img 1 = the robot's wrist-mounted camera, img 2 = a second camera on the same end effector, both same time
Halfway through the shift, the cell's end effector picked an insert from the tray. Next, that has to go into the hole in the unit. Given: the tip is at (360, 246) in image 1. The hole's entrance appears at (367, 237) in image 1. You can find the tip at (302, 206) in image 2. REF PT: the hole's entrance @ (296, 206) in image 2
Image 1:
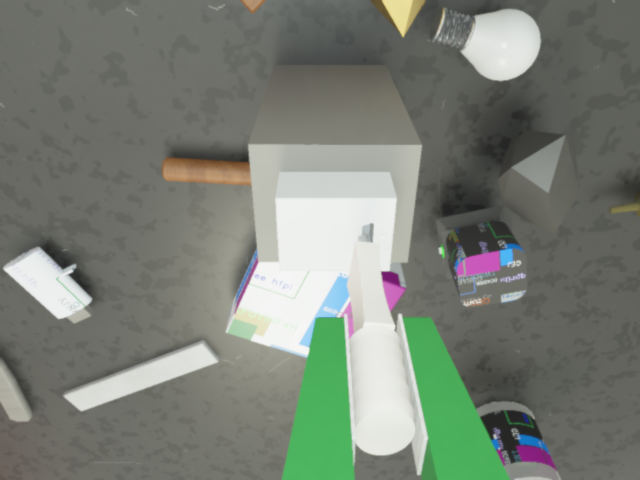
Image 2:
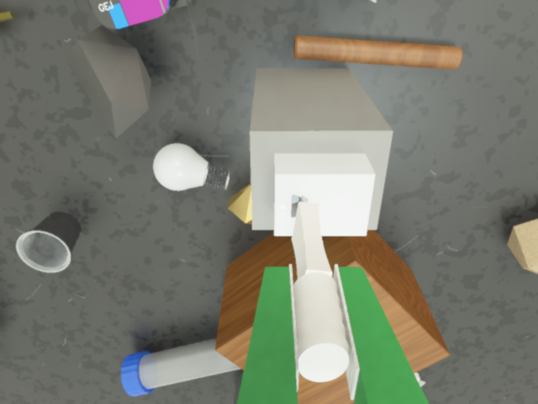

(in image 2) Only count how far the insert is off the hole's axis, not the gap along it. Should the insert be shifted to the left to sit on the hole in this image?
Yes

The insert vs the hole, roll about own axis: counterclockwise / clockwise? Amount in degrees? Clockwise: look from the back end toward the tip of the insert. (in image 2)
7° clockwise

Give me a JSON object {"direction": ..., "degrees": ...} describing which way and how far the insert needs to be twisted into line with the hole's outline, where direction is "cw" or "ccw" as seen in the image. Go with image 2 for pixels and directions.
{"direction": "ccw", "degrees": 7}

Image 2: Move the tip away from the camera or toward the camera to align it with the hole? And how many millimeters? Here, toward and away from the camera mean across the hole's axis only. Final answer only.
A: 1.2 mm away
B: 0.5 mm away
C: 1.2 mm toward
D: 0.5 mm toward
A

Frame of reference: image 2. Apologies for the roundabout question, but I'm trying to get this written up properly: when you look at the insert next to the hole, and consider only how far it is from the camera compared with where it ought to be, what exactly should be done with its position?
Move it farther from the camera
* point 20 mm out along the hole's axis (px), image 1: (373, 280)
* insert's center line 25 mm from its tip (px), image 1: (367, 302)
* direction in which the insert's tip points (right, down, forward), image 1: [0.00, -0.53, 0.85]
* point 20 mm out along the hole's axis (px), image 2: (299, 241)
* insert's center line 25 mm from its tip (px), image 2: (309, 253)
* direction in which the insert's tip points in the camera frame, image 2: [0.00, -0.53, 0.85]
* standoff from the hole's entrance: 2.3 mm
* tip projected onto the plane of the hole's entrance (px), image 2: (302, 202)
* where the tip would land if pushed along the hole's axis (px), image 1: (359, 241)
